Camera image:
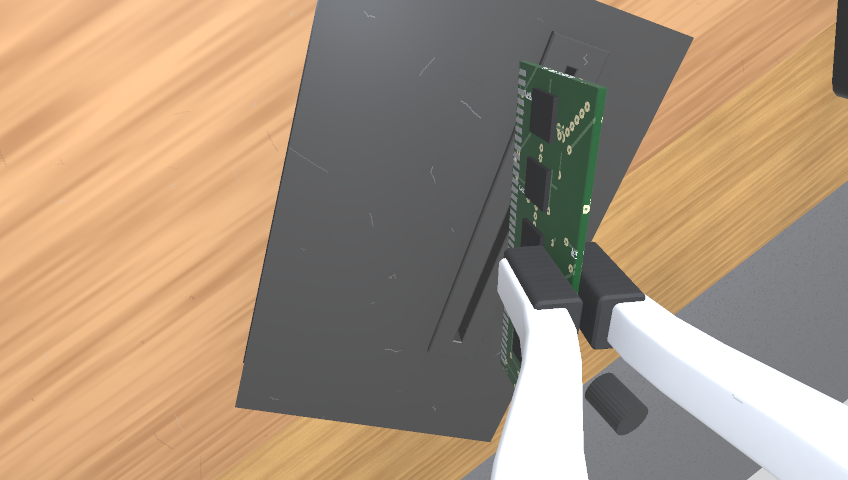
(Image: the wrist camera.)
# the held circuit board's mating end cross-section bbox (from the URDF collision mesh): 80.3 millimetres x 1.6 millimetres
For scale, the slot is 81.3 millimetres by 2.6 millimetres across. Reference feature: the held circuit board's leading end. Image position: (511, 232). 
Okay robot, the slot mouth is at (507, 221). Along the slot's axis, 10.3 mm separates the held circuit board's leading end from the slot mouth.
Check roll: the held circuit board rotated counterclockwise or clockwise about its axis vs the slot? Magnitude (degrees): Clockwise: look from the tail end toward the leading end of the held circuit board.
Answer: 19 deg counterclockwise

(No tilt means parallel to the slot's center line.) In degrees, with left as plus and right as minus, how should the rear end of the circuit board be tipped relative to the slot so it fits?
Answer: +6°

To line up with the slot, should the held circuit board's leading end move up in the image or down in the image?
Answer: down

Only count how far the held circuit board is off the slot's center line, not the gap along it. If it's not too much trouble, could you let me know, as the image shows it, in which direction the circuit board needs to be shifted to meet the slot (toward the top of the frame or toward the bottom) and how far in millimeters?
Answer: Toward the bottom of the frame, 1.9 mm

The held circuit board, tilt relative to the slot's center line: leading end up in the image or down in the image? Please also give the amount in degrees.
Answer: 1 deg down

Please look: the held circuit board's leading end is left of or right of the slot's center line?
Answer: left

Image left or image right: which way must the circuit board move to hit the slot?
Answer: Image right

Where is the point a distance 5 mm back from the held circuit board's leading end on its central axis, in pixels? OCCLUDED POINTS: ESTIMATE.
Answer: (519, 241)

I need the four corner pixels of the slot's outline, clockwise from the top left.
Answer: (565, 70), (575, 73), (462, 340), (454, 338)

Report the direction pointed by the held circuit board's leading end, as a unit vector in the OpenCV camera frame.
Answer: [-0.21, -0.44, 0.87]

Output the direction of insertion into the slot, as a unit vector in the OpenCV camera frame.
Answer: [-0.12, -0.46, 0.88]

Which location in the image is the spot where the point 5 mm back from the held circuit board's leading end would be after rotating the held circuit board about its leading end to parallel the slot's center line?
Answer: (517, 241)

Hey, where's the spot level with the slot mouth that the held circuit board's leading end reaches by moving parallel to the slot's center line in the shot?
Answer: (500, 215)
